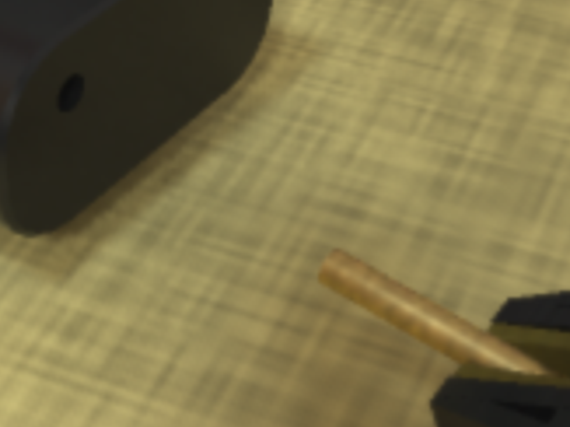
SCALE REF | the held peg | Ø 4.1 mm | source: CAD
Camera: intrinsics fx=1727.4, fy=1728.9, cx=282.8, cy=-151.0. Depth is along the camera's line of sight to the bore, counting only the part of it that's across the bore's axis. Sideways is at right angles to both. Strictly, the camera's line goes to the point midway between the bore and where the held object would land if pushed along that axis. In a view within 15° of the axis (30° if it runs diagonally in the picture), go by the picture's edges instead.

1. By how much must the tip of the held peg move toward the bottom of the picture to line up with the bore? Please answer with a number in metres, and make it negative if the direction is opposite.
-0.0047
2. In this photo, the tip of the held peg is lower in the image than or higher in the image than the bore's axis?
lower
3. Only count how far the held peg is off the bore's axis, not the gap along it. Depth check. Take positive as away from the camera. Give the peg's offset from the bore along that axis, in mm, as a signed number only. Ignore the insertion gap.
+8.9
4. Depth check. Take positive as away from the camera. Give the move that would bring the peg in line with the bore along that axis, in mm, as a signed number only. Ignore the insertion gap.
-8.9
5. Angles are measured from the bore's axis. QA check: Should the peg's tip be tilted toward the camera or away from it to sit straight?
The tip should be tilted 4.0° away from the camera.
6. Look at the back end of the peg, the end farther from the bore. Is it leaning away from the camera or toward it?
Away
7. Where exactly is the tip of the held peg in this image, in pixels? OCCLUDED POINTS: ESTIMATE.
(329, 265)
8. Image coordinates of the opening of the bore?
(70, 93)
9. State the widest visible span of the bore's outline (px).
42 px
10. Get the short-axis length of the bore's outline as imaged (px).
22 px
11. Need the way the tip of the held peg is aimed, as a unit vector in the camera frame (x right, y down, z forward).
[-0.82, -0.37, 0.44]
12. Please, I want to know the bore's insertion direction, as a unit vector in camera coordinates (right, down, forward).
[-0.82, -0.28, 0.49]
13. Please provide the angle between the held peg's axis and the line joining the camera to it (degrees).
71.1°
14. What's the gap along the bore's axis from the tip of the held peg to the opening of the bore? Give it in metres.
0.0326 m
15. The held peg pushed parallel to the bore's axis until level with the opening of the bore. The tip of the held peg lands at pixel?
(90, 150)
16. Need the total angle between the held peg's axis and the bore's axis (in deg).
5.6°
